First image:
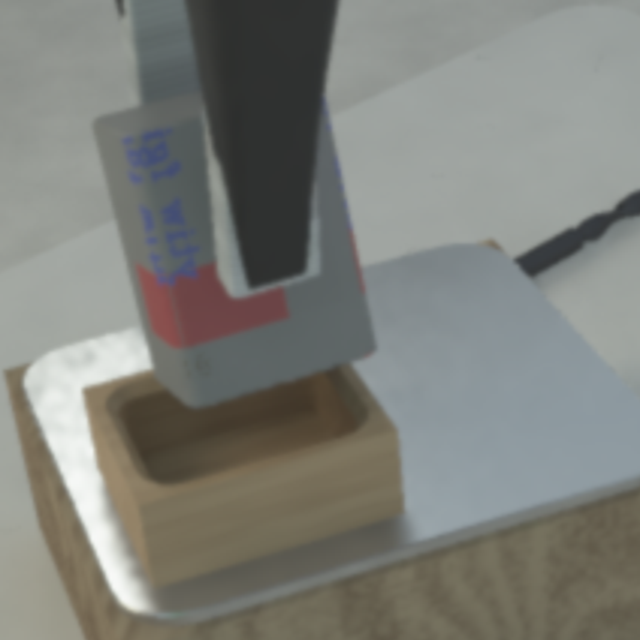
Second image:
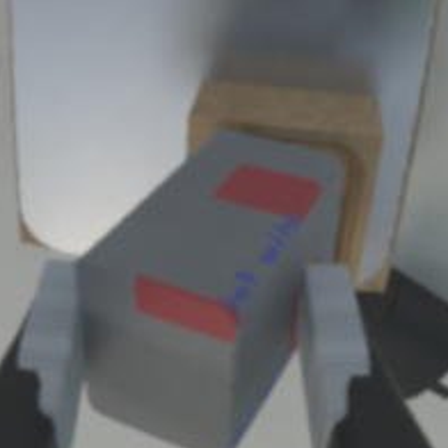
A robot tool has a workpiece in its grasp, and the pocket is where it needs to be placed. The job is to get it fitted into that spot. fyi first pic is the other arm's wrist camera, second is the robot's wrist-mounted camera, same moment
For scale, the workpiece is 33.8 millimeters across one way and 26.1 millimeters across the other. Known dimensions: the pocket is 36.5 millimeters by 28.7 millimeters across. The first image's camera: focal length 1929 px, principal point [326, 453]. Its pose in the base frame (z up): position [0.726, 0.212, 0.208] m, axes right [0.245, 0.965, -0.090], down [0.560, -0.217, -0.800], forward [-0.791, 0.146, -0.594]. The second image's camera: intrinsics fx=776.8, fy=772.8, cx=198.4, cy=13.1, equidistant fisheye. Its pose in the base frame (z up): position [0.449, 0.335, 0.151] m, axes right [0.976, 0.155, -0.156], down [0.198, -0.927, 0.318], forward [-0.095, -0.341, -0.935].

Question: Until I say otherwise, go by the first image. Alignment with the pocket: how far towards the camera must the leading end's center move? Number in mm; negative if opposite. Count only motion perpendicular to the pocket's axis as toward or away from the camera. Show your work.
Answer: The first image: leading end at [264, 365], pocket at [235, 408]
The second image: leading end at [272, 217], pocket at [274, 225]
Let g be the gap along the axis, d the offset away from the first image's camera, and s the offset to the right in the first image
s ≈ 6.0 mm
In the first image it looks 6.5 mm out along the axis: 0.82 g + 0.57 d - 0.01 s = 6.5
In the second image it looks -0.5 mm across the axis (right is positive): -0.97 d + 0.24 s = -0.5
Solving: g = 6.6 mm, d = 2.0 mm
=> +2.0
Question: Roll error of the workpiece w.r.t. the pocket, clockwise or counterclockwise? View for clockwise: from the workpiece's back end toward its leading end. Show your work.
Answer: Across its leading end, its midline runs from [174, 393] to [353, 339]
Matched to the pocket, that would run from [173, 392] to [354, 339]
So it's rolled about 2° counterclockwise
=> Counterclockwise
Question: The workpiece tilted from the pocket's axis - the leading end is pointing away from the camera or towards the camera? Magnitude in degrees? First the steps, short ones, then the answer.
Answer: If it were straight, the workpiece would be seen about 56° from end-on
It's seen about 73° from end-on
Its back end leans 73 - 56 = 17° away from the camera, so its leading end points towards the camera
=> 17° towards
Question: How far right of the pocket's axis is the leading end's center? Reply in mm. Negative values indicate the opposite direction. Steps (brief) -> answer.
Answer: Leading end at [264, 365], pocket at [235, 408]
Gap along the axis ≈ 6.5 mm
Pushed straight in, it lands at [268, 397]
Its miss has a component of 34.9 px right
Scale that way ≈ 5.85 px/mm
Offset = 34.9 / 5.85 = 6.0 mm
=> +6.0
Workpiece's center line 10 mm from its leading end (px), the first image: [252, 310]
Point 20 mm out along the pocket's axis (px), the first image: [220, 309]
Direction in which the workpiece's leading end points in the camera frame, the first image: [0.20, 0.92, 0.33]
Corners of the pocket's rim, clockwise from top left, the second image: [209, 138], [358, 154], [332, 300], [198, 285]
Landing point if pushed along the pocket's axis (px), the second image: [274, 199]
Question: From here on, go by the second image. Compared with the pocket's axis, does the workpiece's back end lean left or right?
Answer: Left
